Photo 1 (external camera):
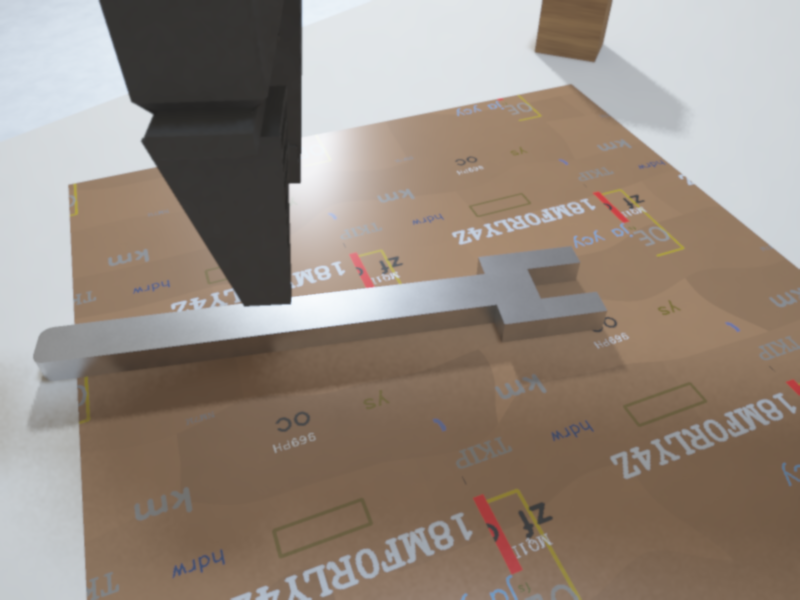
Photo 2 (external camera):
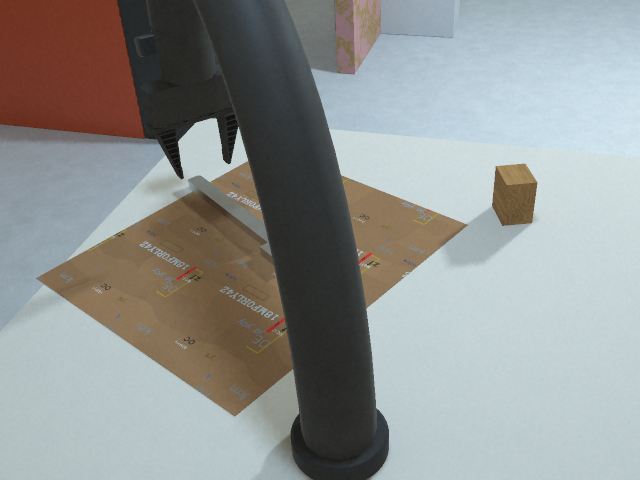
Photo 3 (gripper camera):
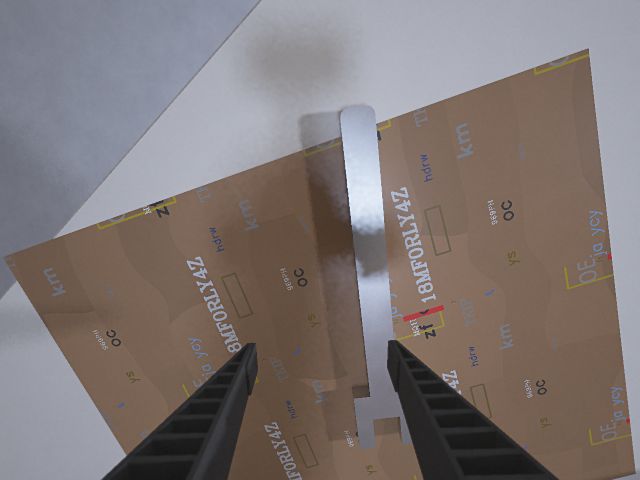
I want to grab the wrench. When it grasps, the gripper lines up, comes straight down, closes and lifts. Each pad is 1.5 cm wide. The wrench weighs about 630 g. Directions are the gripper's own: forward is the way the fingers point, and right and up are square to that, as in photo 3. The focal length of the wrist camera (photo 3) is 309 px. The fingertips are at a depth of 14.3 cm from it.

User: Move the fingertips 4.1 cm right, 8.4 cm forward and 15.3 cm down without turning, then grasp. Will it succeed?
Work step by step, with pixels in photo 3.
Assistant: Open fingertips: [337, 453] and [408, 451]
Their height above the table: 0.5 cm
Way in: clear.
Between the pads: nothing. They close 0.5 cm to the side of it.
Answer: No.

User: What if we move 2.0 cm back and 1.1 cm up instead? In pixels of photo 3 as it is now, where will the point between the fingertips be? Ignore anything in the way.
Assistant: [322, 361]

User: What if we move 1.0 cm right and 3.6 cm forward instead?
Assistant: [338, 317]

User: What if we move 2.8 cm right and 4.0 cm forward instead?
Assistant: [368, 312]
